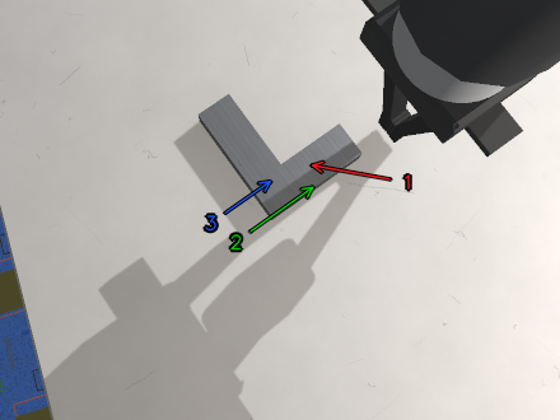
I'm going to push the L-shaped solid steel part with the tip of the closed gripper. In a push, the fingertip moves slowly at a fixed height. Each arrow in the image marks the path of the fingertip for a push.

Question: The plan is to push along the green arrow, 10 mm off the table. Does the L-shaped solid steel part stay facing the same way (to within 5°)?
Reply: No
